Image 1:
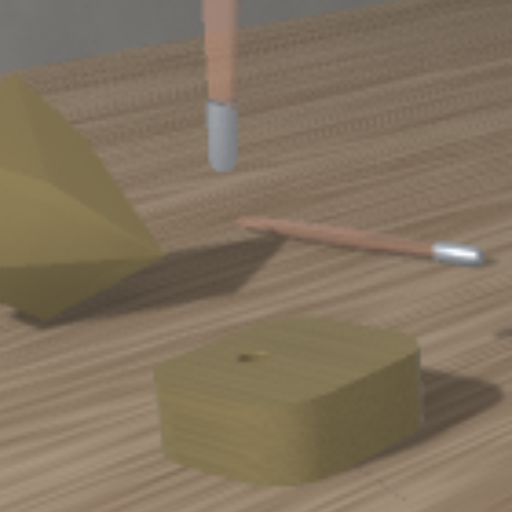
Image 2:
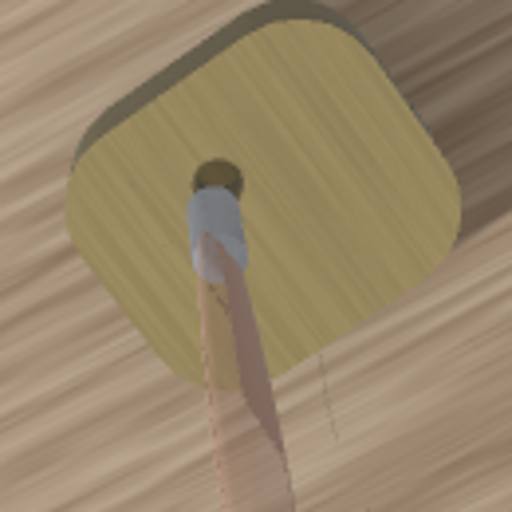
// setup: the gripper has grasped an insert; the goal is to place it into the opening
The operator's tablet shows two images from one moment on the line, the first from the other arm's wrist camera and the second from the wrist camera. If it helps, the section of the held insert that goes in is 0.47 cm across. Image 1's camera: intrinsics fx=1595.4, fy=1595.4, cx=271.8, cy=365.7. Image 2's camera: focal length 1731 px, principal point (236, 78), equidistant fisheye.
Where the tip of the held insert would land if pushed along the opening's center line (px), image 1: (239, 345)
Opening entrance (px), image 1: (254, 356)

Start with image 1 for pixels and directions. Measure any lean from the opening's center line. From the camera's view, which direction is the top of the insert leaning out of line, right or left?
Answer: Right

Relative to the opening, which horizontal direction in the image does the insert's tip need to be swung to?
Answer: Right

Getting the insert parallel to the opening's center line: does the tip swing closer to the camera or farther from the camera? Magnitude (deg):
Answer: 9° closer

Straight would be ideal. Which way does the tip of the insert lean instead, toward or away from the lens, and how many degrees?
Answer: Away from the lens, 9°
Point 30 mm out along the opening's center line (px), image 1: (237, 172)
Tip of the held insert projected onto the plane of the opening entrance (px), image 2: (208, 122)

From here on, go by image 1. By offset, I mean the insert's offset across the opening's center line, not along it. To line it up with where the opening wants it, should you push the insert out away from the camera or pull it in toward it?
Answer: Pull in

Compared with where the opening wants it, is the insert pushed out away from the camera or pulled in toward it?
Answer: Pushed out
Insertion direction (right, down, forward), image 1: [0.08, 0.94, 0.32]
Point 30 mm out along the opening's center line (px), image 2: (224, 275)
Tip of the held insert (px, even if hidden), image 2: (211, 201)
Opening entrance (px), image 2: (219, 184)
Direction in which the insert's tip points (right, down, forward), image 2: [-0.08, -0.37, 0.93]
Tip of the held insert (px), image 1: (222, 169)

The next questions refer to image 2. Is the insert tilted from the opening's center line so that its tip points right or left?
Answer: Left
